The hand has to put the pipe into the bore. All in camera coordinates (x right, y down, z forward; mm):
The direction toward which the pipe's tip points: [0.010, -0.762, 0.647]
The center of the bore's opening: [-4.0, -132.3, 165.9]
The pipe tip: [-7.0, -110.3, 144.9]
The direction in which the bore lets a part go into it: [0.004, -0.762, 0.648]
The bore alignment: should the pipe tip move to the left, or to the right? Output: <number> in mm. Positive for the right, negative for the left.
3.0
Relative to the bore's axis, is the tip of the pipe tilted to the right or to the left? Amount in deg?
0°
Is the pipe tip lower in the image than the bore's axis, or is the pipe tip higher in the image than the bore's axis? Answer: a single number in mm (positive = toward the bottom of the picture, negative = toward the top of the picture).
-1.8
